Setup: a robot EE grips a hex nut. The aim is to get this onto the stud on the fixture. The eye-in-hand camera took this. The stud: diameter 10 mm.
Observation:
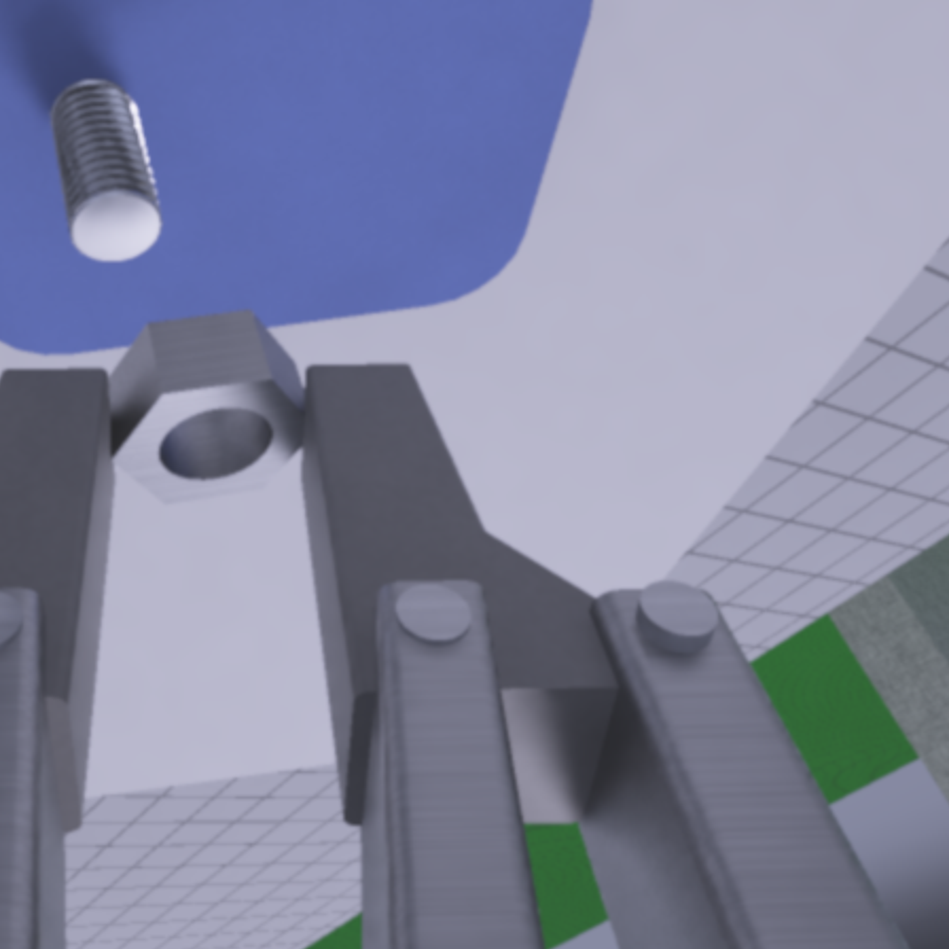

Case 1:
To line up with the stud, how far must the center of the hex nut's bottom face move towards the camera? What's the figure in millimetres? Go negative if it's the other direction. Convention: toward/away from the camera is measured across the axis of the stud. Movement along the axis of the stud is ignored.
1.8
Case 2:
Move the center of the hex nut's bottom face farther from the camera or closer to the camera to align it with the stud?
closer
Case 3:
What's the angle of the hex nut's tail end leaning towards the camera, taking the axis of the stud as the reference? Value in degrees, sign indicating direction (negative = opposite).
0
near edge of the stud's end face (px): [107, 194]
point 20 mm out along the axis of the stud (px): [146, 373]
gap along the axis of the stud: 19.8 mm
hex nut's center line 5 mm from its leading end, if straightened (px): [208, 414]
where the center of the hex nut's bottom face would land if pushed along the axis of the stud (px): [163, 231]
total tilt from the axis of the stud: 0°
